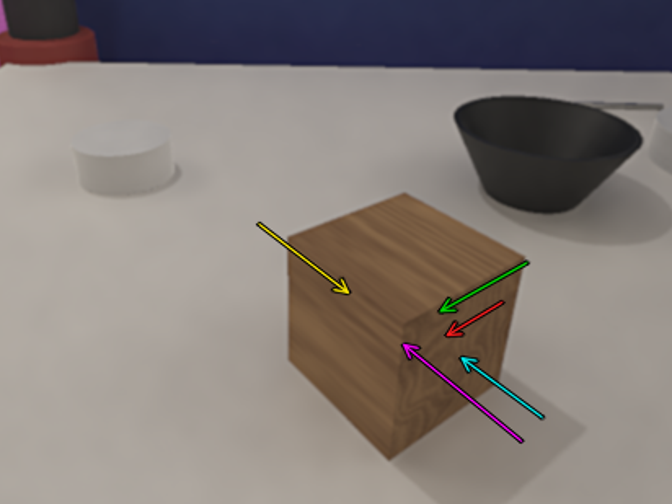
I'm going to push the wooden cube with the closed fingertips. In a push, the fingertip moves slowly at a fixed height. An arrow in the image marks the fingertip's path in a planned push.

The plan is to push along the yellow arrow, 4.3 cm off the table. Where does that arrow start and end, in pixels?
From (258, 224) to (347, 292)

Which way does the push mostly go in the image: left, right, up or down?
right

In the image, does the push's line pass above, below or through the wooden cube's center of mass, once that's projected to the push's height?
Below it

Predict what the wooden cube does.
It slides, and turns counterclockwise by about 30° (seen from above).
